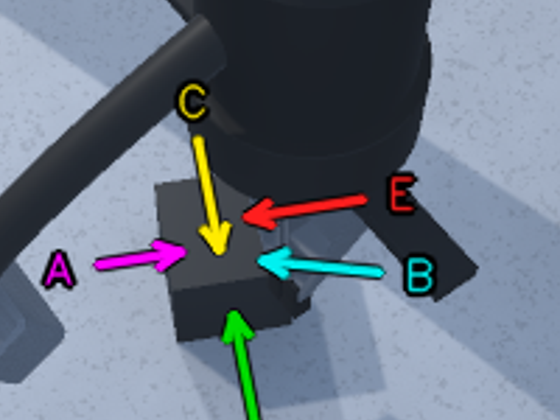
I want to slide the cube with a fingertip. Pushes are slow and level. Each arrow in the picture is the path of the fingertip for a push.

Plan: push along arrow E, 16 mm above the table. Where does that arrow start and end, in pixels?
From [362, 199] to [248, 217]

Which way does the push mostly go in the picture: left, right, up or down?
left

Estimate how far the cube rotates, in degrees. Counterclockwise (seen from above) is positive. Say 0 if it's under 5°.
20
